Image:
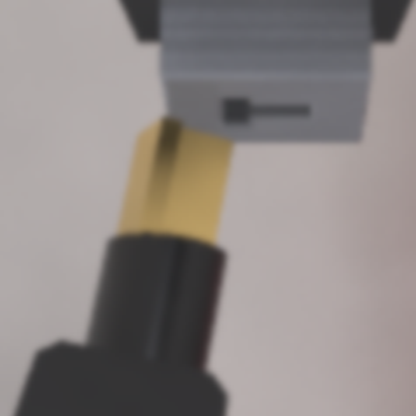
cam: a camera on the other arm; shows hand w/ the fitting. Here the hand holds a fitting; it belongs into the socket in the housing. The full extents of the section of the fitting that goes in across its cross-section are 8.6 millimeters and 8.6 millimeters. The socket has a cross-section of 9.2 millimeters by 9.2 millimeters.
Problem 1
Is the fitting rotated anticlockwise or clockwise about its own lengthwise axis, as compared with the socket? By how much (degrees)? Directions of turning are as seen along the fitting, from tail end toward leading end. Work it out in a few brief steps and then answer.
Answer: Across its leading end, its midline runs from (151, 123) to (226, 144)
Matched to the socket, that would run from (150, 127) to (228, 140)
So it's rolled about 22° clockwise
So: 22 degrees clockwise

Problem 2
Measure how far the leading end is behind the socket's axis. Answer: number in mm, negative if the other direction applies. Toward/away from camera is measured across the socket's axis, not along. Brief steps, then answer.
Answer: Leading end at (189, 134), socket at (266, 113)
Gap along the axis ≈ 2.7 mm
Pushed straight in, it lands at (189, 109)
Its miss has a component of 3.5 px toward the viewer
Scale that way ≈ 3.21 px/mm
Offset = 3.5 / 3.21 = 1.1 mm
So: -1.1

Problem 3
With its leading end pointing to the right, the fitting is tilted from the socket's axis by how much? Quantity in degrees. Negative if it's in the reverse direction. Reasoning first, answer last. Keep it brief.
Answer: Leading end at (189, 134)
20 mm back along its center line: (150, 327)
If it were straight, that would be at (185, 329)
The difference has a component of 34.4 px to the left
At about 10.23 px/mm, that's 34.4 / 10.23 = 3.4 mm
Its tail end leans asin(3.4 / 20) = 10° that way, so its leading end points to the right
So: 10

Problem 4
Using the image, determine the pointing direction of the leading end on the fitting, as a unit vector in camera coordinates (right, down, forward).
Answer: [0.17, -0.91, 0.37]

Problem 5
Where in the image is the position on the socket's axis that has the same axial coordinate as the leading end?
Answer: (266, 138)

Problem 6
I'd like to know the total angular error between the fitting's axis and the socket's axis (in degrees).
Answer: 10
